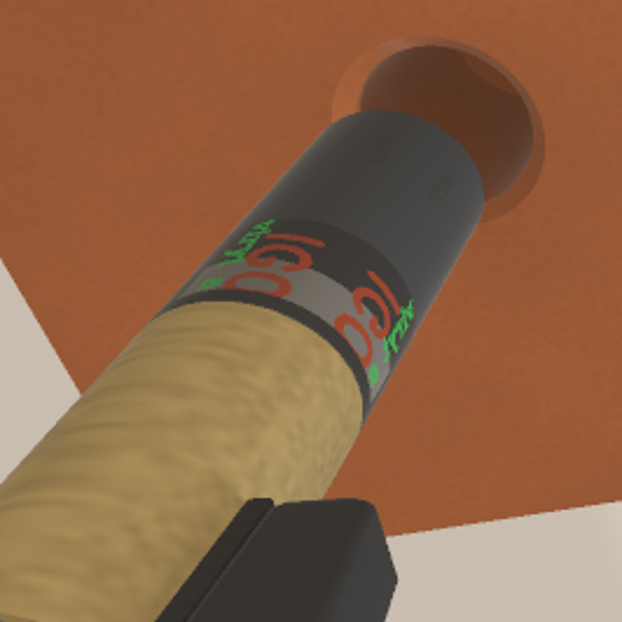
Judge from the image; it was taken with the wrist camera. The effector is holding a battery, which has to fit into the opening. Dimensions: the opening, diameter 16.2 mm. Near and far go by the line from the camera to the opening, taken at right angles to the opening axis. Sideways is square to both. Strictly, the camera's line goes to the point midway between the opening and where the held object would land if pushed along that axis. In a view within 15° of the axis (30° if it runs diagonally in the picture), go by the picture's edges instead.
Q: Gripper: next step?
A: It's lined up and straight, so slide it straight in.
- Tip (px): (397, 184)
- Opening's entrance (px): (439, 134)
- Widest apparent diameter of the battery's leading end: 182 px
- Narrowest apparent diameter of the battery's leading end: 142 px
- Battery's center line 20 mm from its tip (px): (293, 328)
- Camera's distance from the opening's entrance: 11.6 cm
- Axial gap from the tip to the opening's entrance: 10.4 mm
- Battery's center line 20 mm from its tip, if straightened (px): (287, 319)
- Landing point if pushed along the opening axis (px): (440, 132)
